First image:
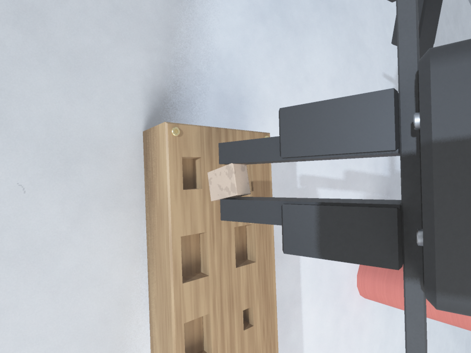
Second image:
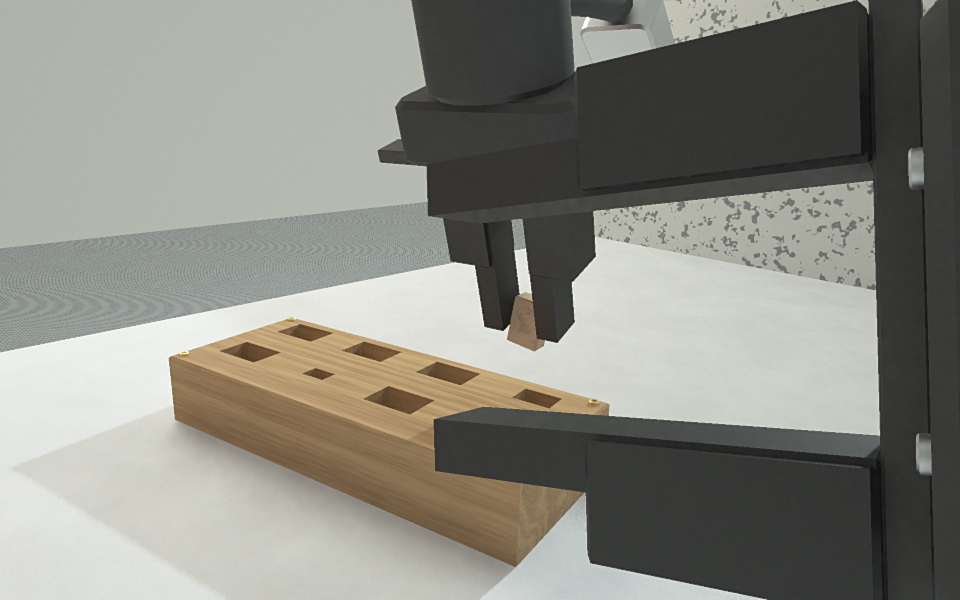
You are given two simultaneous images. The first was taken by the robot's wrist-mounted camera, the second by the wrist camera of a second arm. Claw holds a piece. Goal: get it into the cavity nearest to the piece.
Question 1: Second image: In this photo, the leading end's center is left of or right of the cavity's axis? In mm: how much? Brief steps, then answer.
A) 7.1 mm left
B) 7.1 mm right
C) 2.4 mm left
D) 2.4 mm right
Leading end at (525, 343), cavity at (537, 398)
Gap along the axis ≈ 25.1 mm
Pushed straight in, it lands at (522, 393)
Its miss has a component of 15.1 px left
Scale that way ≈ 2.14 px/mm
Offset = 15.1 / 2.14 = 7.1 mm
Answer: A
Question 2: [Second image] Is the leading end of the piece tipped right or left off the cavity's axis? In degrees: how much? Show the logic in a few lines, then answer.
Leading end at (525, 343)
10 mm back along its center line: (529, 324)
If it were straight, that would be at (526, 323)
The difference has a component of 3.2 px right
At about 2.19 px/mm, that's 3.2 / 2.19 = 1.5 mm
Its rear end leans asin(1.5 / 10) = 9° that way, so its leading end points left
Answer: Left, 9°
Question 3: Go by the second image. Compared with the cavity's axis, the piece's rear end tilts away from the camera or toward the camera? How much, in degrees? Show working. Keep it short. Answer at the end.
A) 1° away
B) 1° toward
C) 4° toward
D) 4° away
If it were straight, the piece would be seen about 70° from end-on
It's seen about 66° from end-on
Its rear end leans 70 - 66 = 4° toward the camera, so its leading end points away from the camera
Answer: C
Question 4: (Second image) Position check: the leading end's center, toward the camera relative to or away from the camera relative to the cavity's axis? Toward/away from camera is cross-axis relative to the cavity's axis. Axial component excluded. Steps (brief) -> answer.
The second image: leading end at (525, 343), cavity at (537, 398)
The first image: leading end at (215, 186), cavity at (192, 173)
Let g be the gap along the axis, d the offset away from the second image's camera, and s the offset to the right in the second image
s ≈ -7.1 mm
In the second image it looks 24.5 mm out along the axis: 0.91 g + 0.41 d = 24.5
In the first image it looks 11.6 mm out along the axis: 0.49 g - 0.8 d - 0.35 s = 11.6
Solving: g = 25.1 mm, d = 4.0 mm
Answer: Away
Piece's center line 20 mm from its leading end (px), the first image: (238, 179)
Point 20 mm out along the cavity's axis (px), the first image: (210, 171)
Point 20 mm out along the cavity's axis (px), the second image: (539, 358)
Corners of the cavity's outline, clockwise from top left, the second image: (511, 397), (525, 388), (562, 398), (549, 408)
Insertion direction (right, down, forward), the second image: [-0.03, 0.96, 0.29]
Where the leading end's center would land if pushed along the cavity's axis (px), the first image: (192, 186)
